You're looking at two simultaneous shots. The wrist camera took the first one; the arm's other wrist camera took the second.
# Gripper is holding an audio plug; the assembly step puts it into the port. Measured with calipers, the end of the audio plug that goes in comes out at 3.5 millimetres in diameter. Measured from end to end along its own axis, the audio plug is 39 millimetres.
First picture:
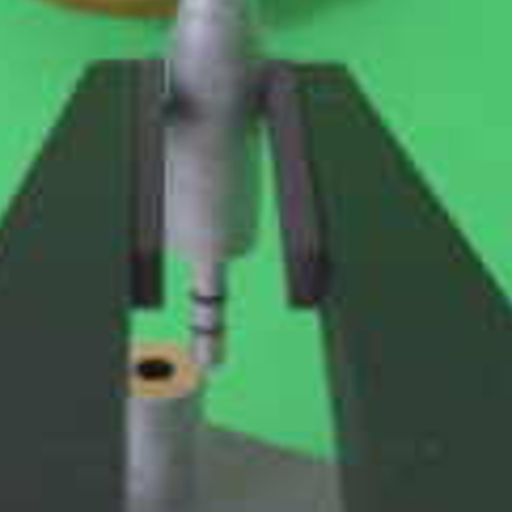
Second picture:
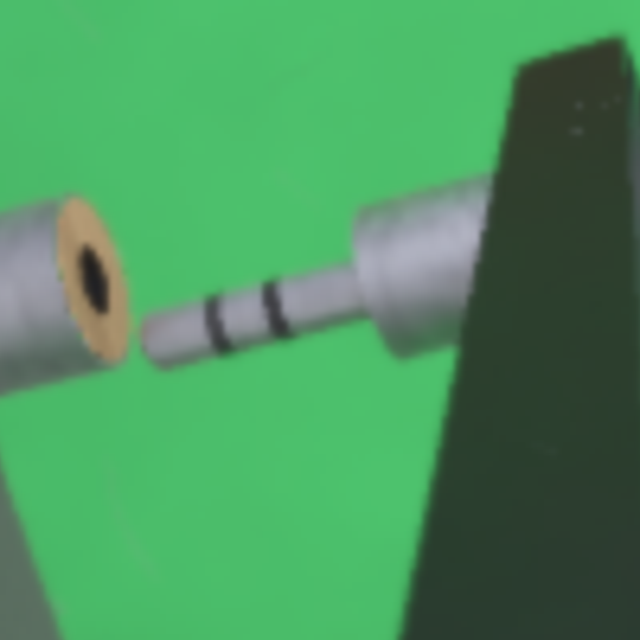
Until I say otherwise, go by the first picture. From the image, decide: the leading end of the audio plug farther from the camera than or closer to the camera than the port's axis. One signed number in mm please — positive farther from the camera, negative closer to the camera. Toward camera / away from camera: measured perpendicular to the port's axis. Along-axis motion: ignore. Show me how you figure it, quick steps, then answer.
The first picture: leading end at (206, 363), port at (155, 369)
The second picture: leading end at (147, 343), port at (93, 280)
Let g be the gap along the axis, d the offset away from the first picture's camera, and s the offset to the right in the first picture
s ≈ 5.0 mm
In the first picture it looks 0.7 mm out along the axis: 0.82 g + 0.57 d - 0.01 s = 0.7
In the second picture it looks 4.2 mm across the axis (down is positive): -0.58 d + 0.82 s = 4.2
Solving: g = 1.0 mm, d = -0.2 mm
=> -0.2

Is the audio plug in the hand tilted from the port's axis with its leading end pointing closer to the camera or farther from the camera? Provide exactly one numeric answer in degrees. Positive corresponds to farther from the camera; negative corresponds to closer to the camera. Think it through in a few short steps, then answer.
Leading end at (206, 363)
30 mm back along its center line: (216, 78)
If it were straight, that would be at (216, 78)
The difference has a component of 0.0 px closer to the camera
At about 4.69 px/mm, that's 0.0 / 4.69 = 0.0 mm
Its tail end leans asin(0.0 / 30) = 0° that way
=> 0
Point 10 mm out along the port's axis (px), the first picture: (156, 282)
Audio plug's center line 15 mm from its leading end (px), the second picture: (398, 279)
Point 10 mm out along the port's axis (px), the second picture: (261, 236)
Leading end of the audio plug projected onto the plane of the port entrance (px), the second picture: (130, 347)
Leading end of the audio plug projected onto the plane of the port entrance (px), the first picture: (206, 371)
